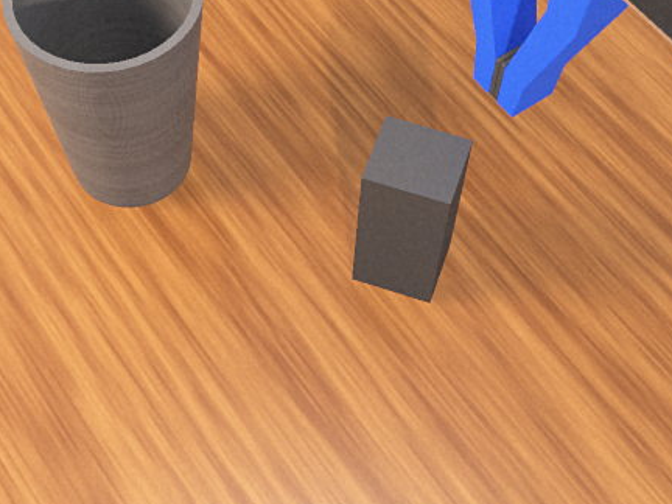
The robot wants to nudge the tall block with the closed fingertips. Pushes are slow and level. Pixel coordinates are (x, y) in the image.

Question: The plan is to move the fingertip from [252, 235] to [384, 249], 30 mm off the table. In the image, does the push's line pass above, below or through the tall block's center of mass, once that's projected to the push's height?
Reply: Below it

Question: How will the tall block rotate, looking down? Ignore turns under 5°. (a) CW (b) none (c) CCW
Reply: c
